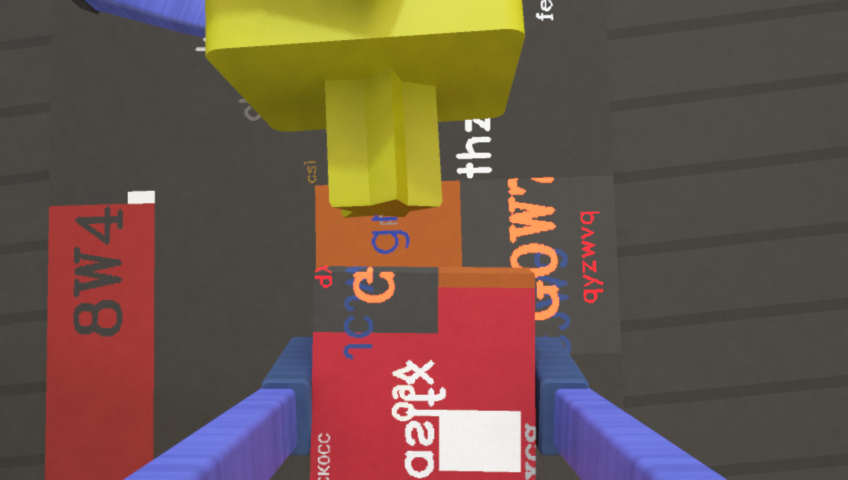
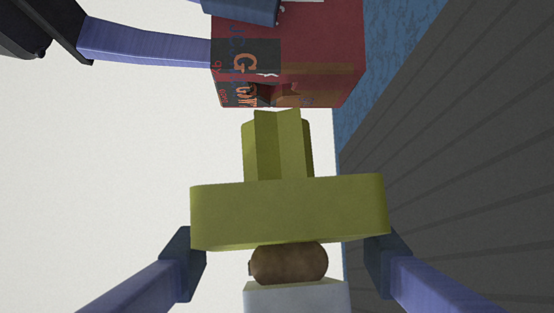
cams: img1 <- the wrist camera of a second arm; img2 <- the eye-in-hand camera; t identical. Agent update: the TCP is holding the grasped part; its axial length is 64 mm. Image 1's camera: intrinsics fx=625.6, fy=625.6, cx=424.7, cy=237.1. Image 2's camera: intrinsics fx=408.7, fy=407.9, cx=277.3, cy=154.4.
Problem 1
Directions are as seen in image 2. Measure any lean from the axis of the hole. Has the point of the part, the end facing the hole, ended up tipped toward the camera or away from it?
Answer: Away from it

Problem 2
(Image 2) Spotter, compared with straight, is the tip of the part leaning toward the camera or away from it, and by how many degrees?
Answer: Away from the camera, 4°

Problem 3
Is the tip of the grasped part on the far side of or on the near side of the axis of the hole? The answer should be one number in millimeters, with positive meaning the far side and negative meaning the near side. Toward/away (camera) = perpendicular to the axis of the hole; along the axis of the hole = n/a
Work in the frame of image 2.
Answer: -9

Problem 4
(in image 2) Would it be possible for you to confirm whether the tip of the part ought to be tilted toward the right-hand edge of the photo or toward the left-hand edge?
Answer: It ought to be tilted toward the right-hand edge.

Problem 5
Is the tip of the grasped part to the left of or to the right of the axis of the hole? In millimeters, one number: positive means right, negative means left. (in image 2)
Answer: 1

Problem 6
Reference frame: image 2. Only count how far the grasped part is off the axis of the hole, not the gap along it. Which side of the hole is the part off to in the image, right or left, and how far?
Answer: Right, 1 mm

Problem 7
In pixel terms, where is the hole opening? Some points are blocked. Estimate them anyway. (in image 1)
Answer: x=429, y=268

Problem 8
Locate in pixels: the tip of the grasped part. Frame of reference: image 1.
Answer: x=383, y=210

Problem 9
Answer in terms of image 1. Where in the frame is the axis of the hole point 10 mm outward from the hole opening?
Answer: x=429, y=217

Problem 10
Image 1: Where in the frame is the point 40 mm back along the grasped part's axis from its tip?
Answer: x=374, y=18

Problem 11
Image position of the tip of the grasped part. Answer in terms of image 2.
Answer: x=275, y=118

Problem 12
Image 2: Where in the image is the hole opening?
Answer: x=271, y=93

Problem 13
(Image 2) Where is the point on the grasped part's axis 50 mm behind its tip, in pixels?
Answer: x=288, y=284

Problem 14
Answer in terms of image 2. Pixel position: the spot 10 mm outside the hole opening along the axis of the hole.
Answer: x=272, y=121

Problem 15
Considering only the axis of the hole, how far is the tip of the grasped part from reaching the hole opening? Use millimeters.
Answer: 11 mm

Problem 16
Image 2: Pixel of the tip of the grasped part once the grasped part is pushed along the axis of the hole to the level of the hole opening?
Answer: x=275, y=83

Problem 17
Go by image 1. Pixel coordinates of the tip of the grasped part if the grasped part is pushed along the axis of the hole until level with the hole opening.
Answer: x=382, y=267
